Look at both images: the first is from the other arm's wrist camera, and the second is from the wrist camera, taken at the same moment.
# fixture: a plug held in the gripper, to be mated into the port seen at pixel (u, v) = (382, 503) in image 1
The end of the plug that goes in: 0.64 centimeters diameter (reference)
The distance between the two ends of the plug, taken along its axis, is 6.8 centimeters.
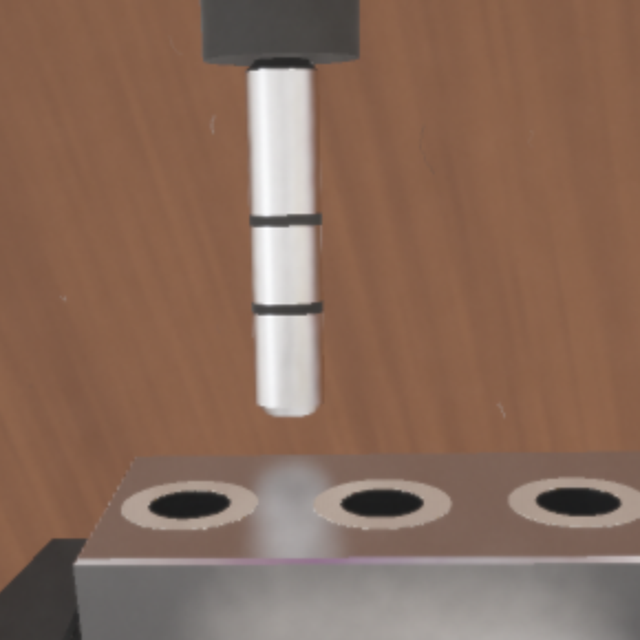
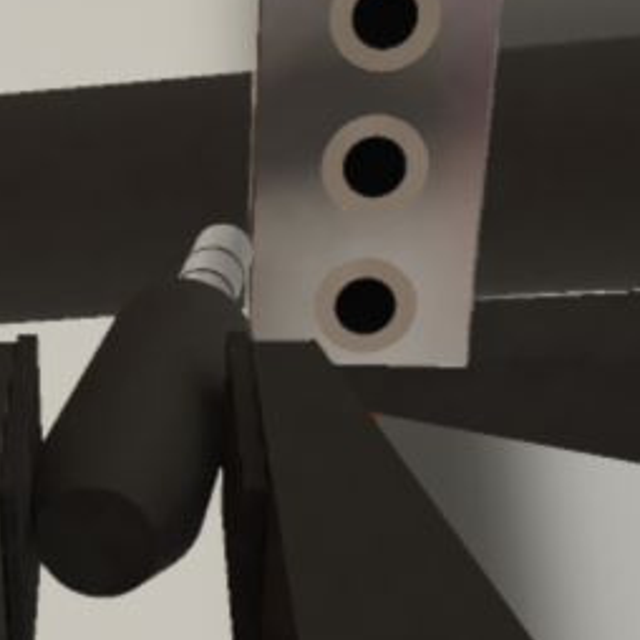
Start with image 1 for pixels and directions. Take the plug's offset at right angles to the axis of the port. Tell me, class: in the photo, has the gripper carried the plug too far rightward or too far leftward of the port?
It has carried it too far leftward.
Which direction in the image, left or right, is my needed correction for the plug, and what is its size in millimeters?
Right, 7.7 mm
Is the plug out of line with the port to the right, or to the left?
left
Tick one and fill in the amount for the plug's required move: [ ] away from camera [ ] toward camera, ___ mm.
Toward camera, 16.2 mm
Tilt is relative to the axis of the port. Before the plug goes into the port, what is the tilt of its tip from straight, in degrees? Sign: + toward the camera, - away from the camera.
+7°
